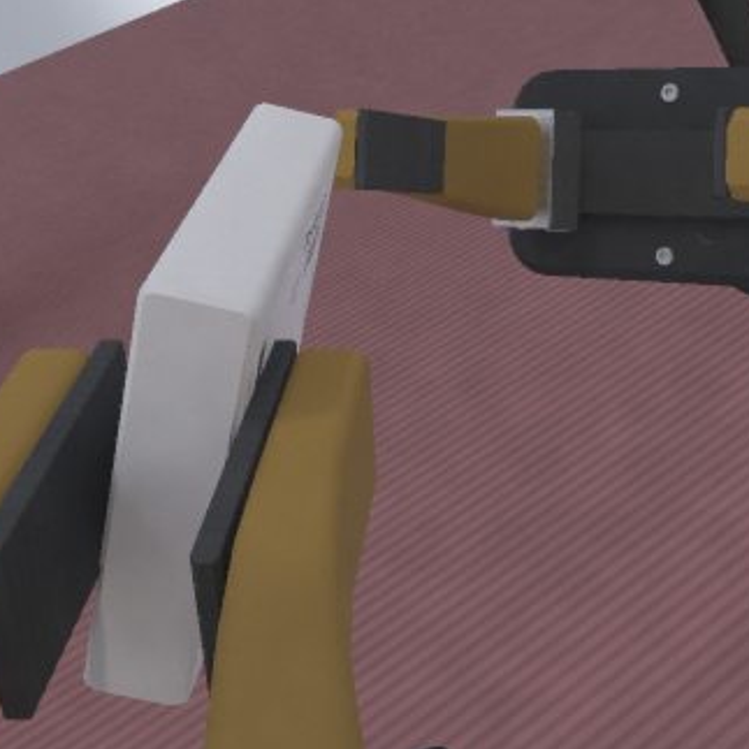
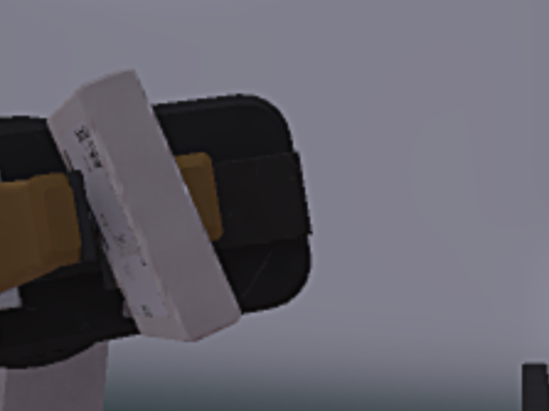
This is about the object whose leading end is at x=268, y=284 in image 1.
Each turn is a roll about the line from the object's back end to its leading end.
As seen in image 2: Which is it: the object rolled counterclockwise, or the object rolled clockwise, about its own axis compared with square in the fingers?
Counterclockwise
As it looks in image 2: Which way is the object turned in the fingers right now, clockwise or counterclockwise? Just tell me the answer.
Counterclockwise
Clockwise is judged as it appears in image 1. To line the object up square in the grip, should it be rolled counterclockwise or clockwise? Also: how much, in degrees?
14° counterclockwise
